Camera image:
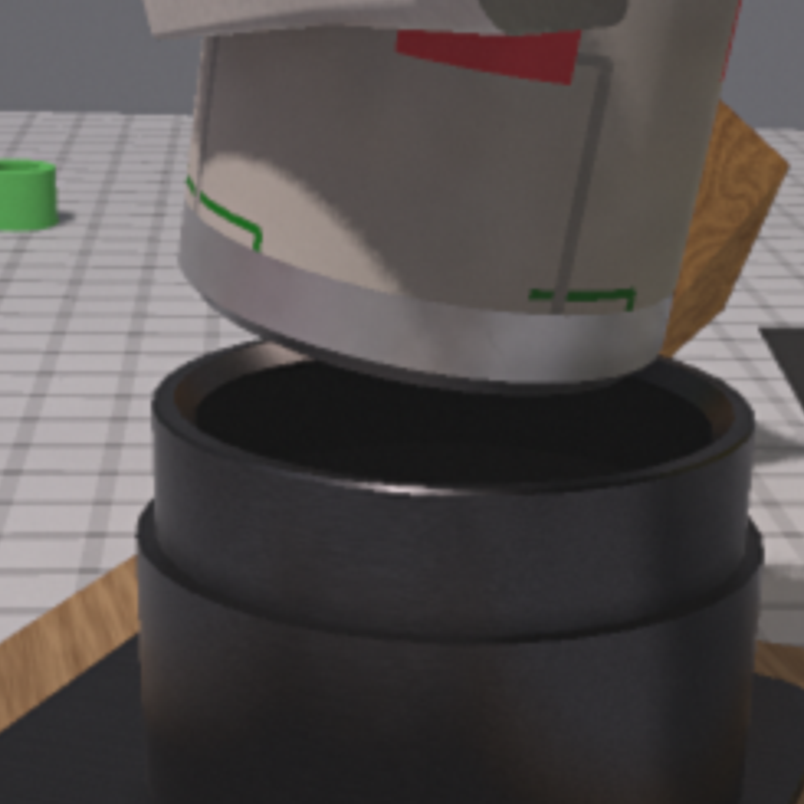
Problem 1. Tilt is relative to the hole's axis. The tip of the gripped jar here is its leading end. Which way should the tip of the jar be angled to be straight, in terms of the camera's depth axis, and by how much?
Toward the camera, 3°

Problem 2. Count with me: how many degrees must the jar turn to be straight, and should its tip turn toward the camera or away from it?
3 degrees, toward the camera.

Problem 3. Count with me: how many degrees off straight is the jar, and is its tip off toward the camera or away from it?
3 degrees, away from the camera.

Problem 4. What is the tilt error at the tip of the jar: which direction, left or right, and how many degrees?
Left, 9°

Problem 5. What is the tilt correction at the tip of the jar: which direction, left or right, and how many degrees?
Right, 9°

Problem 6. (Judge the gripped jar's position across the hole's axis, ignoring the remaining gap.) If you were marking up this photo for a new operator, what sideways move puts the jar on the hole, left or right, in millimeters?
Right, 3.8 mm

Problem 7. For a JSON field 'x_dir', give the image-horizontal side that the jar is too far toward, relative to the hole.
left

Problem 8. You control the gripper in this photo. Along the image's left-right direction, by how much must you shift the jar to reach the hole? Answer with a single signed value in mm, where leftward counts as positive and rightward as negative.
-3.8 mm

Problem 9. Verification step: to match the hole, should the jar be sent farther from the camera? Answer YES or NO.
NO
